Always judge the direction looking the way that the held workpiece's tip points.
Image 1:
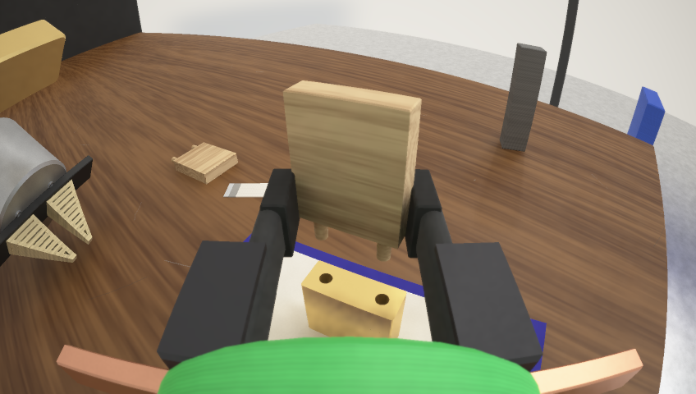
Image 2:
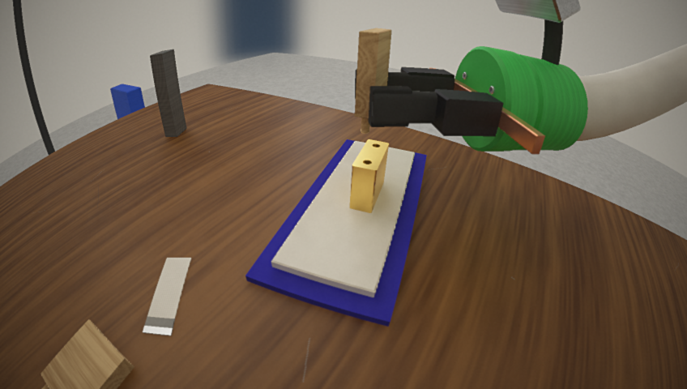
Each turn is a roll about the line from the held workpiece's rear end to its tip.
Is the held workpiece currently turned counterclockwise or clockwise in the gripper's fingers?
clockwise
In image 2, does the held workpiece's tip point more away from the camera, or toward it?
away
